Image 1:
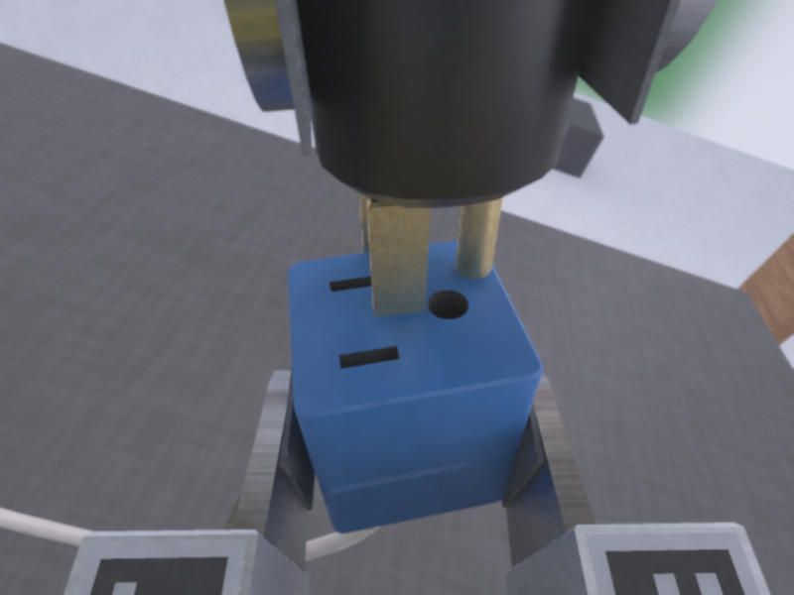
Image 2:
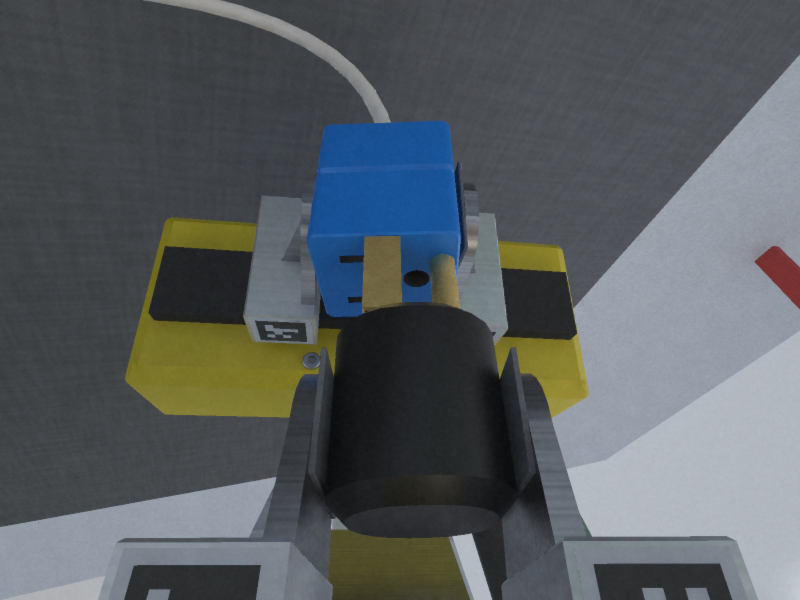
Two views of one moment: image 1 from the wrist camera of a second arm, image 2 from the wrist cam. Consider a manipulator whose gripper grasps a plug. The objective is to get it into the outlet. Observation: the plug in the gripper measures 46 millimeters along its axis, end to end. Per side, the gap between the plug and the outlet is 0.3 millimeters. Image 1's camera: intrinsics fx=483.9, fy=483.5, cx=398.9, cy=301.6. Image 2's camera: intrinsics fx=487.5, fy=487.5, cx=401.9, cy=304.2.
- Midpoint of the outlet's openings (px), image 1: (402, 311)
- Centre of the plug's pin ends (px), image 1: (429, 274)
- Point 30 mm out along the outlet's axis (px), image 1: (396, 56)
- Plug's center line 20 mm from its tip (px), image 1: (437, 131)
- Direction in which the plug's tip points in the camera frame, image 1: [0.01, 0.72, 0.70]
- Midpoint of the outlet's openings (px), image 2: (387, 279)
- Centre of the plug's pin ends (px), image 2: (410, 261)
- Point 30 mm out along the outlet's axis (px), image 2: (384, 423)
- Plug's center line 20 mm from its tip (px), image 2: (414, 352)
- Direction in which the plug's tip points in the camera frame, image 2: [-0.02, -0.80, 0.60]
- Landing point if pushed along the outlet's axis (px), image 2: (410, 260)
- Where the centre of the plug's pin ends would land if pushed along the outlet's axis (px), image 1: (429, 276)

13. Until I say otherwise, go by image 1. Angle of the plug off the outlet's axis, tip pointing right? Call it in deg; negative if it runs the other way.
-1

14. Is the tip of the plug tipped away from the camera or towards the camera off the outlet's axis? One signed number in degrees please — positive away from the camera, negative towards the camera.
-1

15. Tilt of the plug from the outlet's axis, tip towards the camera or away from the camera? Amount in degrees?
1° towards

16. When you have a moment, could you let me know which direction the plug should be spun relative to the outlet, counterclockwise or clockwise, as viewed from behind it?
Counterclockwise

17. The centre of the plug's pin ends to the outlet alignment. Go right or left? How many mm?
3.5 mm left

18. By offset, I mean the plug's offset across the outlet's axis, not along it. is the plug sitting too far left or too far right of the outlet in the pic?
too far right

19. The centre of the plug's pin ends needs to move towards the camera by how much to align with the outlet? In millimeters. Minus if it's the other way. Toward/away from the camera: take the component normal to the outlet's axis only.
6.5

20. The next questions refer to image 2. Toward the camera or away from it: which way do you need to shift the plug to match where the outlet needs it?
Away
